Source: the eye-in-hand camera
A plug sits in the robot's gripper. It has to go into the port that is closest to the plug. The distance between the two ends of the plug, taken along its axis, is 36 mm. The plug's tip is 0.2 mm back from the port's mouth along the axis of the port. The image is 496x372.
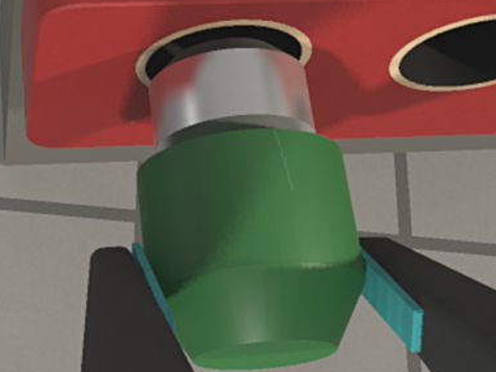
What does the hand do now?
It's lined up and straight, so guide it straight in.
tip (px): (223, 62)
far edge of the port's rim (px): (227, 92)
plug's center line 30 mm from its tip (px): (256, 302)
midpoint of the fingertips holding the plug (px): (240, 256)
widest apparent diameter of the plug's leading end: 108 px
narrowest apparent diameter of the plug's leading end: 45 px
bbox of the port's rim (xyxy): [144, 24, 301, 94]
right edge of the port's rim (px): (302, 50)
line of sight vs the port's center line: 64.7 deg
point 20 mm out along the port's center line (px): (244, 215)
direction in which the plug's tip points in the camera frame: [-0.05, -0.90, 0.44]
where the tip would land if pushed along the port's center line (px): (222, 61)
